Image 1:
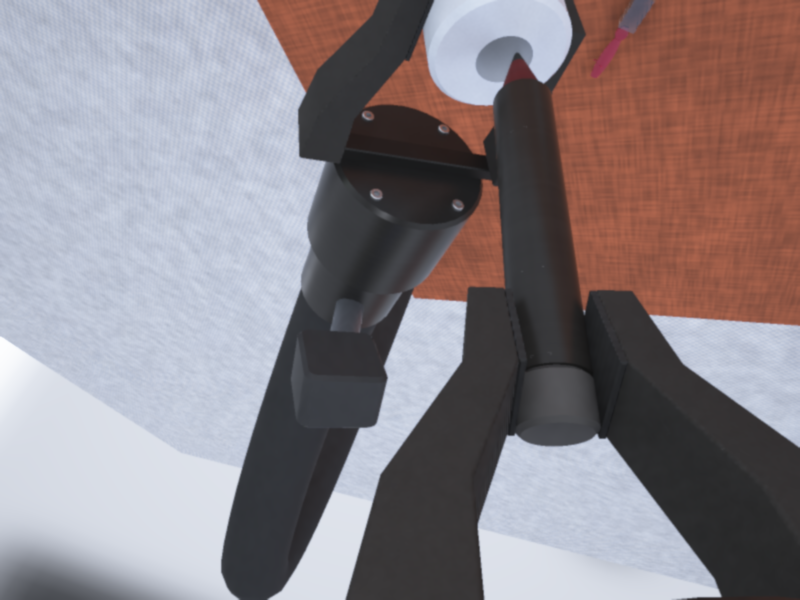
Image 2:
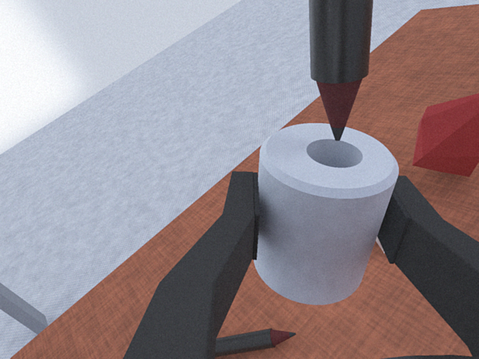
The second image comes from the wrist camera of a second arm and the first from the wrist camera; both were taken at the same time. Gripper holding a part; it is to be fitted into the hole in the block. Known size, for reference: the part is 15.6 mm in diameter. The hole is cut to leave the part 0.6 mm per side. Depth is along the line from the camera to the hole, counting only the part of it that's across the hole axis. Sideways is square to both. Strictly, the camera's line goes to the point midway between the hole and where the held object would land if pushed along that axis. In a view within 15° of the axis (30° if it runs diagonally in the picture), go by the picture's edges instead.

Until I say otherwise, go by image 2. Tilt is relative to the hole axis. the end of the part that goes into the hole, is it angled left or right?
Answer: right
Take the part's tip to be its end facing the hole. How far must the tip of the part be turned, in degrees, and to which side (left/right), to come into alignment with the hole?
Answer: 9.3 degrees, left
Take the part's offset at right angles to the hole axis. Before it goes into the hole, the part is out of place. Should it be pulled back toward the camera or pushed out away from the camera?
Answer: Pulled back
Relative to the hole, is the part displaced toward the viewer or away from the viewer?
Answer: Away from the viewer
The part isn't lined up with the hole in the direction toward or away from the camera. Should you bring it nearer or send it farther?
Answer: Nearer
